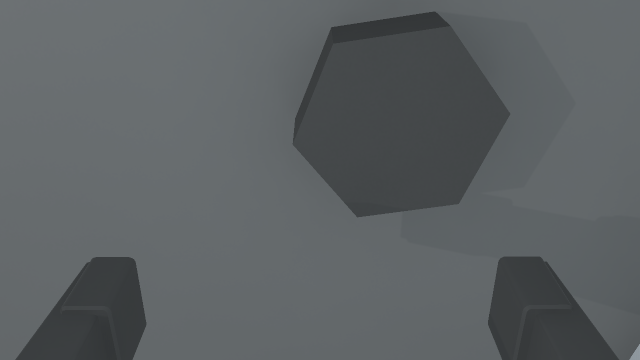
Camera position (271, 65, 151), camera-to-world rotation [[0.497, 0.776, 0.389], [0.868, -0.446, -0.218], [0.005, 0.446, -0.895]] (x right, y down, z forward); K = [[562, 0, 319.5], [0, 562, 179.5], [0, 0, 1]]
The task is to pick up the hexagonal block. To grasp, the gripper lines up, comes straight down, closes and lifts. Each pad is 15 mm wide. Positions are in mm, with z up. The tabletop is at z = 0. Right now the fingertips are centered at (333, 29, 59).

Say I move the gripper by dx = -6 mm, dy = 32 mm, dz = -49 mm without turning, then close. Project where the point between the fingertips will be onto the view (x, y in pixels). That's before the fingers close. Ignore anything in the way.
(411, 109)

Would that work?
Yes.
